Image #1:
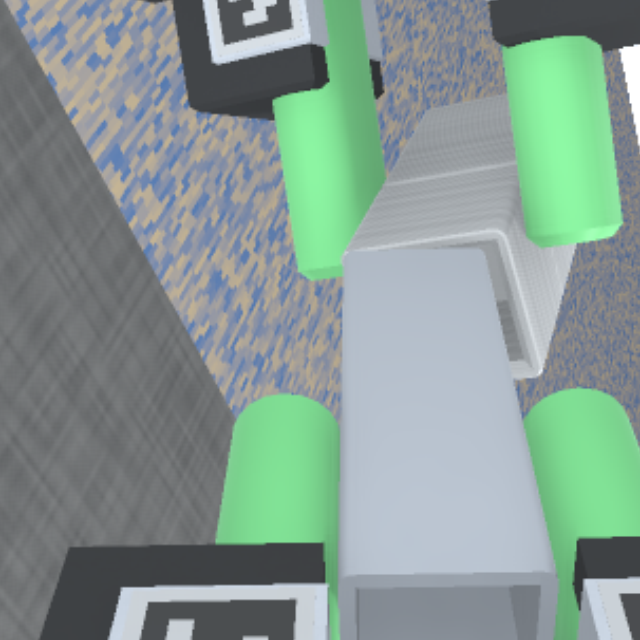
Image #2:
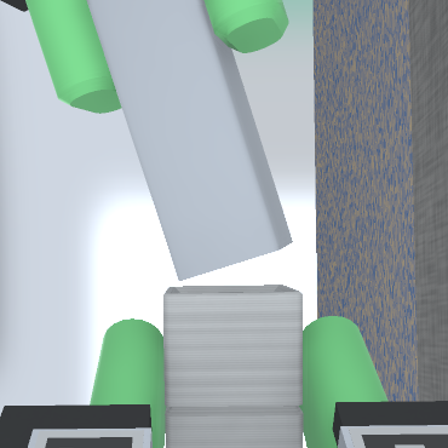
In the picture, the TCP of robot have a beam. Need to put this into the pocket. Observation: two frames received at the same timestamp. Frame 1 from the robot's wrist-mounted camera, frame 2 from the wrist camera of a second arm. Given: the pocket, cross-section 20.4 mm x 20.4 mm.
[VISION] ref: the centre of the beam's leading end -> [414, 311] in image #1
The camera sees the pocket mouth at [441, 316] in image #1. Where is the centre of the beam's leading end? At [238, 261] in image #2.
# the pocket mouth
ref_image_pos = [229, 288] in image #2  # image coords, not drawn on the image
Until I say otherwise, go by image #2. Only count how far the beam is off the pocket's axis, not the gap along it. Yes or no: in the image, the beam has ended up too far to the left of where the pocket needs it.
No

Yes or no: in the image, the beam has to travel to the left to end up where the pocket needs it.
Yes

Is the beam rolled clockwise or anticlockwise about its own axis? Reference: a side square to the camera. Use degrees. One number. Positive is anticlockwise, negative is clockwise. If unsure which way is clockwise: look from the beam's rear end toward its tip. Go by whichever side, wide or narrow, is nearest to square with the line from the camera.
-13

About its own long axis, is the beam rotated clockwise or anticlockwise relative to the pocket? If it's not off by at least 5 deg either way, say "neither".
clockwise

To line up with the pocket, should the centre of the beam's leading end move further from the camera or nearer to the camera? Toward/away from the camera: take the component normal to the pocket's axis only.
further
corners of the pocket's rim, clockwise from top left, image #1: [359, 266], [489, 248], [523, 364], [398, 377]
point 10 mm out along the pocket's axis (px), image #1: [426, 353]
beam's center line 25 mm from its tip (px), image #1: [423, 407]
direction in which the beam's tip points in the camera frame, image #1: [0.00, -0.53, 0.85]
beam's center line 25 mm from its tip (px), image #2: [198, 137]
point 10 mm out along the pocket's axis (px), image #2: [228, 239]
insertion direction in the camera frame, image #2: [0.02, 1.00, 0.06]
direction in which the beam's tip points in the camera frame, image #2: [0.31, 0.95, 0.05]
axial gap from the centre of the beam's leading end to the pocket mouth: 5.7 mm
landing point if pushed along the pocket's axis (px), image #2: [238, 290]
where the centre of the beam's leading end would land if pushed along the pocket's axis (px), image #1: [423, 291]

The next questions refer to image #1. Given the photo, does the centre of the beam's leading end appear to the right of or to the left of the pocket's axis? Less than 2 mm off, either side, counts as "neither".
left

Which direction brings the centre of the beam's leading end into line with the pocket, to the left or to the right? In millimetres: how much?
4.0 mm right
